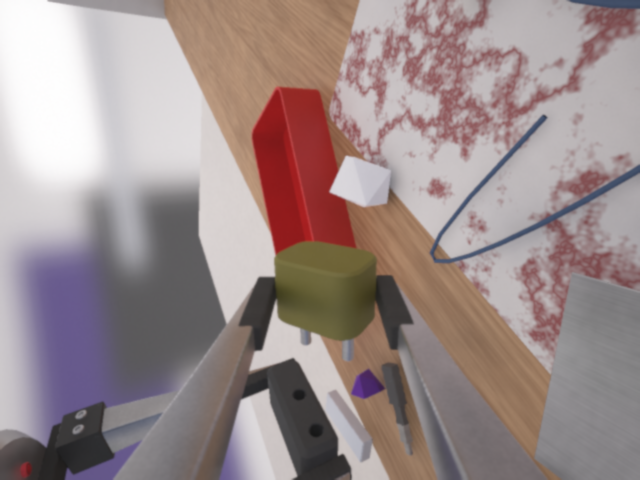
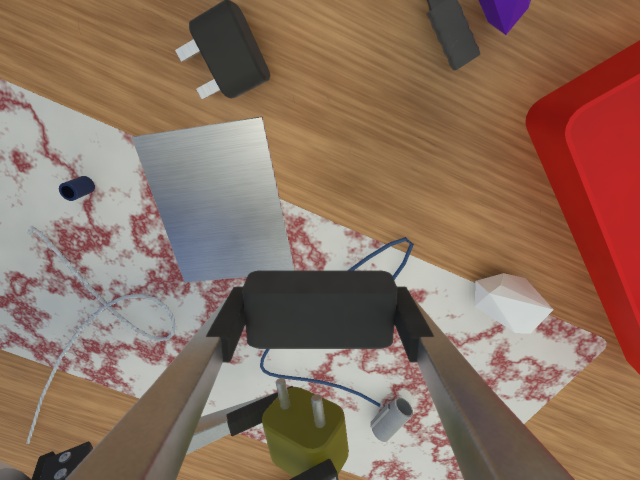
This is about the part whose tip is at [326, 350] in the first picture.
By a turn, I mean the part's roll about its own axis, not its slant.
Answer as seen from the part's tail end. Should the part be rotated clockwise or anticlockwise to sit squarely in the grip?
Anticlockwise
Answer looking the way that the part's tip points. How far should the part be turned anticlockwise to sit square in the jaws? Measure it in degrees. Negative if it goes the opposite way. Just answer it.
31
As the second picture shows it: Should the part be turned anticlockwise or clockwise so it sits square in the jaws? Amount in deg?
31 degrees clockwise
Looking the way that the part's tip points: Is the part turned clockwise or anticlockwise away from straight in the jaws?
Clockwise
